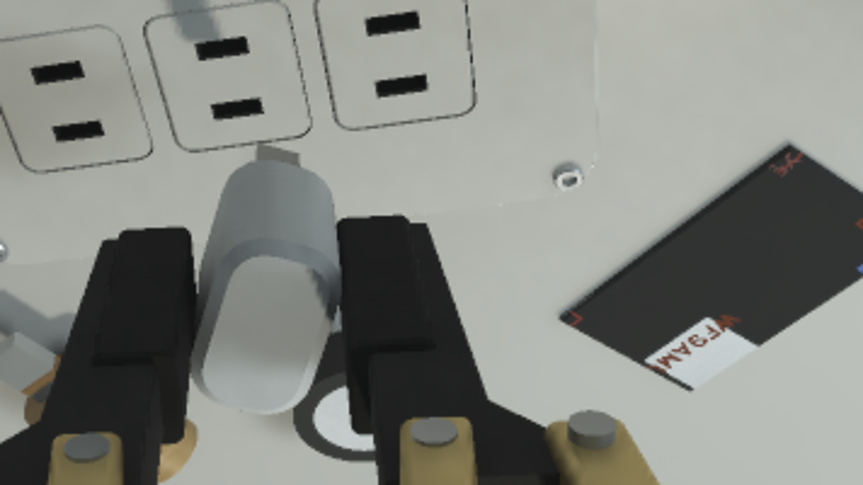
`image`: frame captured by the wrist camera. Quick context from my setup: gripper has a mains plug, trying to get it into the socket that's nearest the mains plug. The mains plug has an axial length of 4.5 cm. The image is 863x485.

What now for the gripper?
Tilt the mains plug's rear end 20° farther from the camera, pivoting on its leading end. Twist it 26° counterclockwise, as seen from its rear end. Move the mains plug 5.7 mm left. Then push it straight in.
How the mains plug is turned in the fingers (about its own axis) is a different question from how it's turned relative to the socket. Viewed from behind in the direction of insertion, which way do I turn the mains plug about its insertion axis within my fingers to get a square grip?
Anticlockwise
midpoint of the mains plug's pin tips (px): (265, 189)
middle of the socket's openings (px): (229, 79)
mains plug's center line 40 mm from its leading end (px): (265, 316)
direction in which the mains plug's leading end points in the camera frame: [0.03, -0.41, 0.91]
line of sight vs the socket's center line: 39°
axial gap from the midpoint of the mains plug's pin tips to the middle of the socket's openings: 25.4 mm
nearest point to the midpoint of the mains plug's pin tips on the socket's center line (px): (227, 187)
